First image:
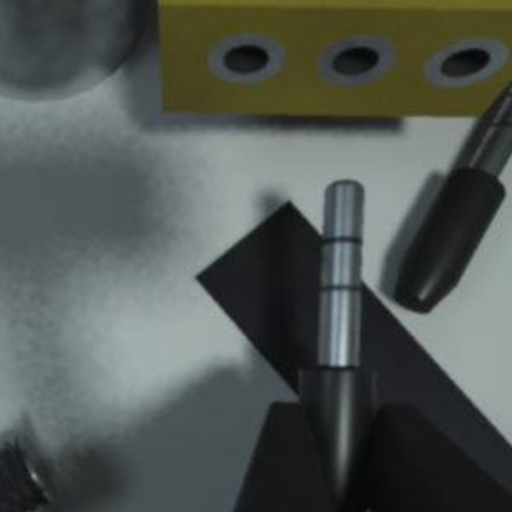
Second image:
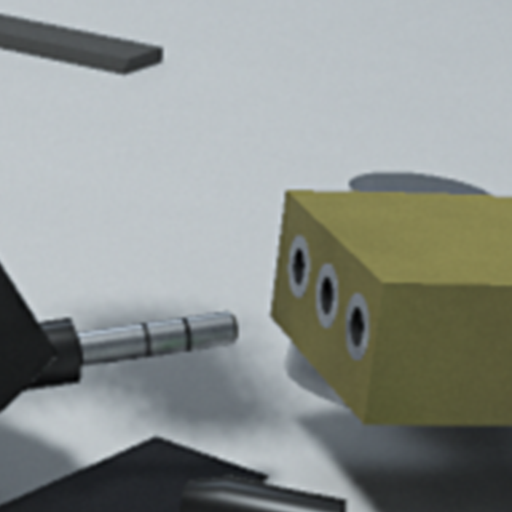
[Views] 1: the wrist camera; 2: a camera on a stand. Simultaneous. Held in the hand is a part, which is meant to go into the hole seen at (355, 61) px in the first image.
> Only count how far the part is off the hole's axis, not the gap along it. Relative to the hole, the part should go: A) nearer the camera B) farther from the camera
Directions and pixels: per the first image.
A
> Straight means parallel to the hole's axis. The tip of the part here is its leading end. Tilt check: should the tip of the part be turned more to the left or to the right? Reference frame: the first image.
left
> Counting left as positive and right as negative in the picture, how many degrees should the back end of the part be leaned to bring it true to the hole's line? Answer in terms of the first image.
-3°
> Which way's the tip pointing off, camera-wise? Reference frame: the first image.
Toward the camera.
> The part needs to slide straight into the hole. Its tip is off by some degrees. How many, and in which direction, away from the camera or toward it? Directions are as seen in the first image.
9 degrees, toward the camera.
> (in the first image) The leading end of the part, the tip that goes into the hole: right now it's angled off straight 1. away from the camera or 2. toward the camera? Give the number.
2
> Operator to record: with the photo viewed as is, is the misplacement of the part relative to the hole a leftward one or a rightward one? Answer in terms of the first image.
Leftward
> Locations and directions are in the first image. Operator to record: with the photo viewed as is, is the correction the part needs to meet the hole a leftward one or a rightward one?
Rightward
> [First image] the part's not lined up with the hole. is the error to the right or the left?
to the left
